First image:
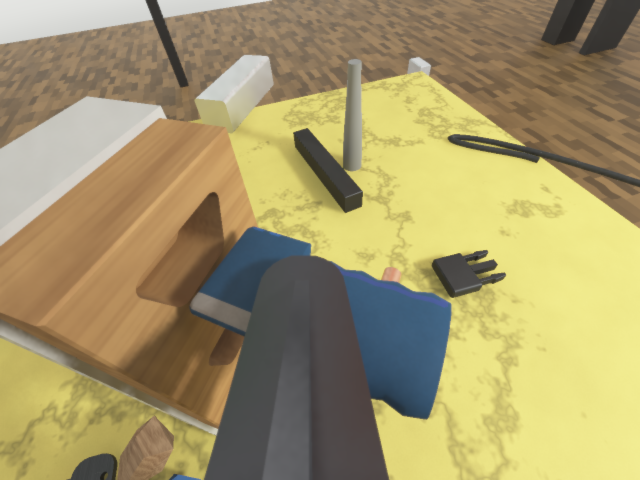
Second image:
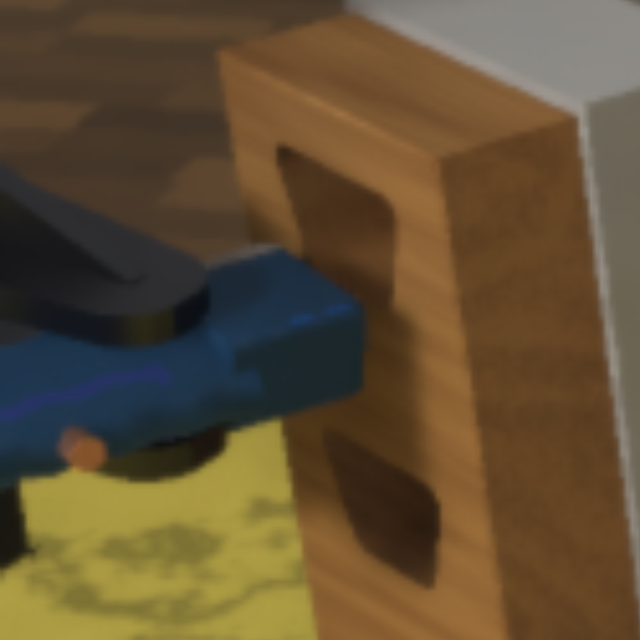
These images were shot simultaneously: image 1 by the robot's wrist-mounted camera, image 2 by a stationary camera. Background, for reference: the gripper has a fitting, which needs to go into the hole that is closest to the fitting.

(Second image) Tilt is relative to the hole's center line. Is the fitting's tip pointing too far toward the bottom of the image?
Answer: Yes
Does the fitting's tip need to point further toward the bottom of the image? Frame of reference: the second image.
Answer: No
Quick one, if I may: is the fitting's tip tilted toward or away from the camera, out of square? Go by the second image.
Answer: Toward
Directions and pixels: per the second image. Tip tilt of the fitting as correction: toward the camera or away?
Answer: As correction, the tip should be tilted 4° away from the camera.
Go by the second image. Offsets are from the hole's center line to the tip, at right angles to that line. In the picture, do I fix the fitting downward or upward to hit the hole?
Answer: Fix it upward in the picture.
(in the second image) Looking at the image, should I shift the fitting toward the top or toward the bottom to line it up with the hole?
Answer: Shift it toward the top of the image.
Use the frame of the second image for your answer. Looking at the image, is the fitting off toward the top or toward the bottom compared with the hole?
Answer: It's off toward the bottom of the image.
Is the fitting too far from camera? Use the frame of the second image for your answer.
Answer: Yes
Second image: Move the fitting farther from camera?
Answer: No
